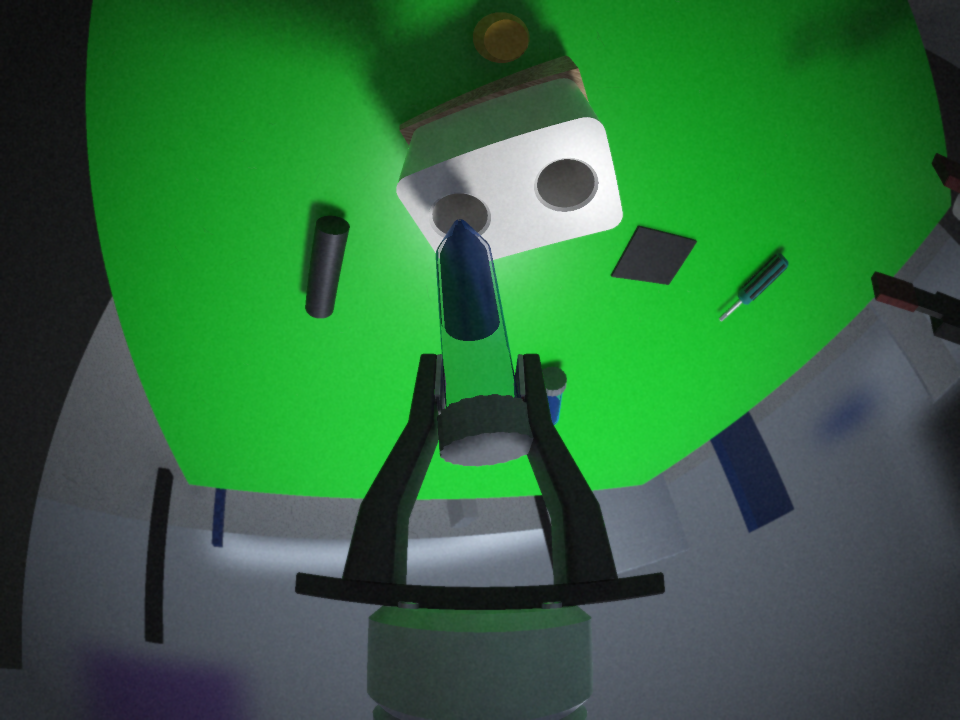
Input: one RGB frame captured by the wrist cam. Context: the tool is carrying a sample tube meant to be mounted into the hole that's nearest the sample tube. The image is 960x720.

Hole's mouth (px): (459, 218)
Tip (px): (459, 224)
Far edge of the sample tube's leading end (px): (459, 229)
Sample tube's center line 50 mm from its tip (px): (470, 311)
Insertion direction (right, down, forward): [0.00, -0.84, 0.55]
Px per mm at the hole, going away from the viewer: 1.8
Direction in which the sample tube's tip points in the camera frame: [-0.11, -0.84, 0.54]
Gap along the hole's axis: 5 mm
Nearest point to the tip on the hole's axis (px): (459, 224)
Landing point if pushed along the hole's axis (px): (460, 218)
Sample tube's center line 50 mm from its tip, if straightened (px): (454, 311)
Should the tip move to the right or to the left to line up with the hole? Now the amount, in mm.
0 mm
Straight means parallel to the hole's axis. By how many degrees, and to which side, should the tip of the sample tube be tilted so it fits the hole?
6.3° to the right
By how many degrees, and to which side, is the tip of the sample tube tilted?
6.3° to the left
